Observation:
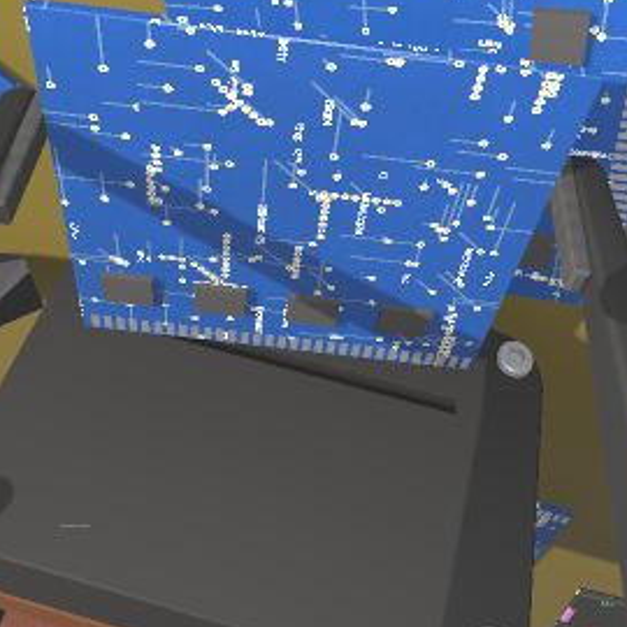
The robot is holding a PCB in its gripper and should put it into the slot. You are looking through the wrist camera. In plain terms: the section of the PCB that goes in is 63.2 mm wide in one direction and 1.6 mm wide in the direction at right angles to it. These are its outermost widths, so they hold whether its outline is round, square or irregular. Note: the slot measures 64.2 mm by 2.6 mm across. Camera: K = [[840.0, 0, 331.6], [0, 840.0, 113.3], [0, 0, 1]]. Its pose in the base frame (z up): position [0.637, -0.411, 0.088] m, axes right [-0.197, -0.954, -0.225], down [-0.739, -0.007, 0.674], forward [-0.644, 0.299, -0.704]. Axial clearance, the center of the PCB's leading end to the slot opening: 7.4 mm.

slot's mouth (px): (272, 358)
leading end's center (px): (279, 344)
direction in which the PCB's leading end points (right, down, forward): [-0.11, 0.70, 0.71]
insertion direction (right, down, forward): [-0.11, 0.70, 0.71]
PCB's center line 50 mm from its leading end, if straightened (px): (304, 135)
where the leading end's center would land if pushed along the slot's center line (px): (276, 366)
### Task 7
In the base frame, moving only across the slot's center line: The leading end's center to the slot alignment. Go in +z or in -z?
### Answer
-z
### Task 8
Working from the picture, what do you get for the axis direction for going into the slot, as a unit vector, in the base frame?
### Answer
[-0.95, 0.31, 0.00]
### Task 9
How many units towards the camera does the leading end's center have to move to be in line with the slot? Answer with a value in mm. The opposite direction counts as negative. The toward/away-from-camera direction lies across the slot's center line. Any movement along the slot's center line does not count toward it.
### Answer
-1.4
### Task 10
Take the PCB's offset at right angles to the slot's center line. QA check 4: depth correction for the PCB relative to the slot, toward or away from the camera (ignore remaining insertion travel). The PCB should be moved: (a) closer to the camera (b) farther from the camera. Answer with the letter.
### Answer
b
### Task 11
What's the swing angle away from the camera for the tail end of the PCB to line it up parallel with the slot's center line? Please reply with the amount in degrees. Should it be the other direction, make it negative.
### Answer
0
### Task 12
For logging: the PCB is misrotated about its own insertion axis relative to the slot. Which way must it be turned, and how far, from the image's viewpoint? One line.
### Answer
clockwise 9 degrees
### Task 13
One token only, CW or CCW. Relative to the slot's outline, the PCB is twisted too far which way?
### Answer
CCW
